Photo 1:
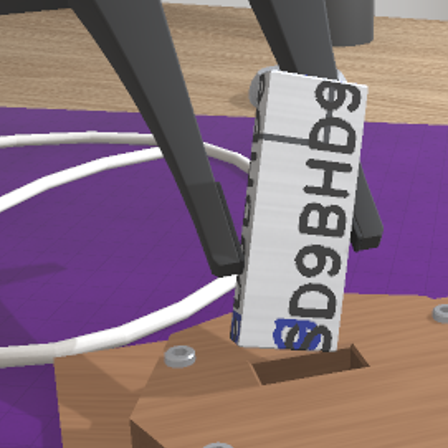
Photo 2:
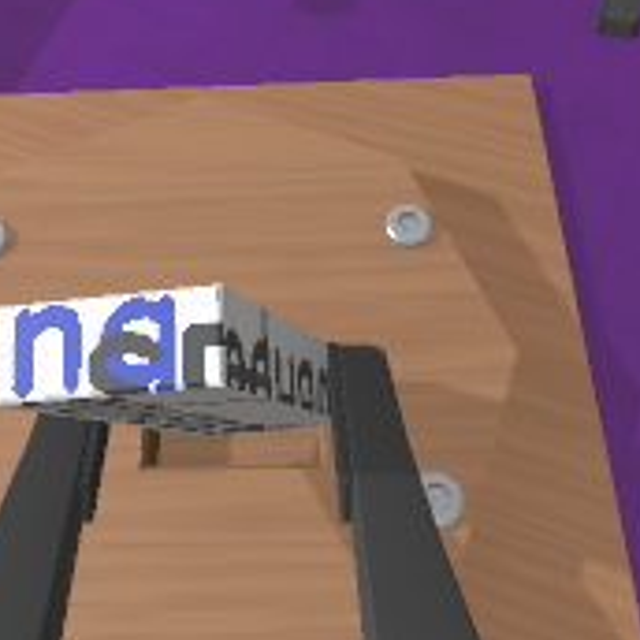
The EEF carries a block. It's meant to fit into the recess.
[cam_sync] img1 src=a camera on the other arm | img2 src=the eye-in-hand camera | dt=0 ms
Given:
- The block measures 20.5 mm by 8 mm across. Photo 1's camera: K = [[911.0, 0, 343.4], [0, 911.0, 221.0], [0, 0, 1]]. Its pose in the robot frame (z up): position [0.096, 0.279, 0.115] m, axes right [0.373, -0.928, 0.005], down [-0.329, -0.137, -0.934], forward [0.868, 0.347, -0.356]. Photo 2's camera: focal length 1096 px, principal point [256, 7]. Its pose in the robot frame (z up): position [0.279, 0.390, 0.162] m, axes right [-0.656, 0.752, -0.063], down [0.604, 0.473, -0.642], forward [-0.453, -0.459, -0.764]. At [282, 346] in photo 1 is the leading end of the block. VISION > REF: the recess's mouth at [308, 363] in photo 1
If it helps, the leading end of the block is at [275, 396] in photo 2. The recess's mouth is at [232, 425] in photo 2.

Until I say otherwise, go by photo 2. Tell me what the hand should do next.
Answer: Tilt the block's upper end 15.0° to the right and 13.4° away from the viewer, pivoting on its bottom. Shift the block 6 mm to the left. Then push it straight in.
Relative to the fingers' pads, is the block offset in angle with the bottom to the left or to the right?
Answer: Right
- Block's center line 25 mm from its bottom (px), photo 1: [297, 224]
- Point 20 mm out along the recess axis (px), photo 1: [307, 276]
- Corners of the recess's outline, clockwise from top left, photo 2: [150, 390], [317, 386], [319, 461], [145, 465]
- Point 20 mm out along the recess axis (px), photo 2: [219, 364]
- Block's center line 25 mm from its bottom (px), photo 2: [214, 378]
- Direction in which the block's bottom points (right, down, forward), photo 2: [0.27, 0.39, 0.88]
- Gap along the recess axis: 6 mm
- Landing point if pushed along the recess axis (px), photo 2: [277, 412]
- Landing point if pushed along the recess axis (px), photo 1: [283, 371]
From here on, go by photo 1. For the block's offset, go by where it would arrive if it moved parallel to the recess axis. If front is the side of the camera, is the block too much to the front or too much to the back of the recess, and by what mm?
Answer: Too much to the front, 3 mm.
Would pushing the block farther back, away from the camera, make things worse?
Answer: No
